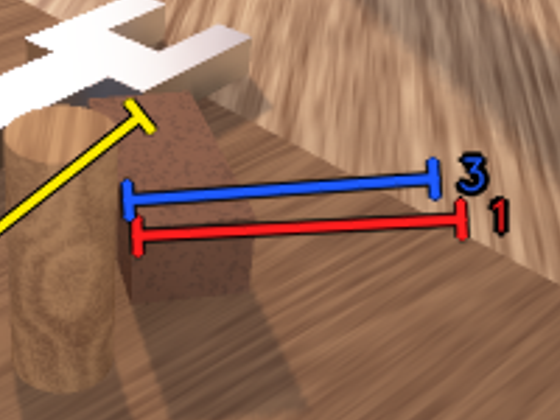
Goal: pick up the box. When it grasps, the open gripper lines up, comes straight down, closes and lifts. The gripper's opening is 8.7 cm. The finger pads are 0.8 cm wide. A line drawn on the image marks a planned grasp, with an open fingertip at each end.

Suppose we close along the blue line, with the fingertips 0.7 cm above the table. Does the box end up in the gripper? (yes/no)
no
